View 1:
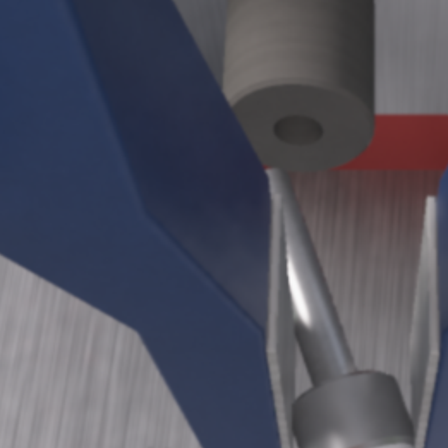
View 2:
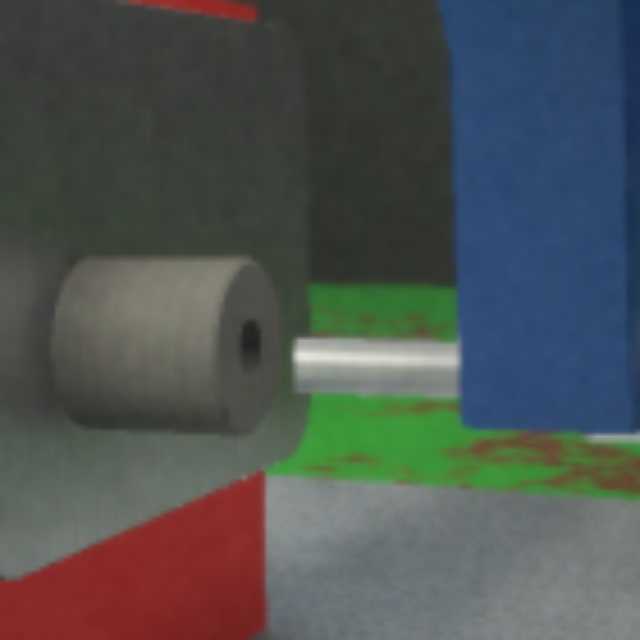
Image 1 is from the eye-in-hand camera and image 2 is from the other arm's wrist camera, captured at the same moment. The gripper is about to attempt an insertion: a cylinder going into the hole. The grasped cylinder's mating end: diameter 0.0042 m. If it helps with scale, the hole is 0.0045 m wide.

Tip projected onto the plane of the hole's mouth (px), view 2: (237, 362)
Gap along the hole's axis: 4.9 mm
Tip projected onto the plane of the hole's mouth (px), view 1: (269, 136)
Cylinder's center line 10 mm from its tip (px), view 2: (428, 369)
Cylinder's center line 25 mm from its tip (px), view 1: (353, 430)
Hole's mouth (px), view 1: (298, 130)
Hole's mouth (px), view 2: (250, 347)
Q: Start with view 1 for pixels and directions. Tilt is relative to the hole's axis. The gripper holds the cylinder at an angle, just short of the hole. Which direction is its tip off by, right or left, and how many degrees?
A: Left, 19 degrees
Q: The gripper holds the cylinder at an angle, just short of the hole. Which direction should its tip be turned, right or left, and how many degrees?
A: Right, 19 degrees
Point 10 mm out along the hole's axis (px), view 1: (295, 226)
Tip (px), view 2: (295, 364)
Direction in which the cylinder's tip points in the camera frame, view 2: [-1.00, -0.03, 0.08]
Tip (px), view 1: (267, 182)
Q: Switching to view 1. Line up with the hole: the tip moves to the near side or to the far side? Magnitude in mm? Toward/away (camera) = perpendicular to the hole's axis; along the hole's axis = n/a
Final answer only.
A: Near side, 1.2 mm
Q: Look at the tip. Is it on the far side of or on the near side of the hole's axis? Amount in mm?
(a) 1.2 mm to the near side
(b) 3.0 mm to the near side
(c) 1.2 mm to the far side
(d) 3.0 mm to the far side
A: c
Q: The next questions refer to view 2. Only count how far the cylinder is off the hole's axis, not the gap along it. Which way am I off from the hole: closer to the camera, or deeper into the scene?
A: Closer to the camera.
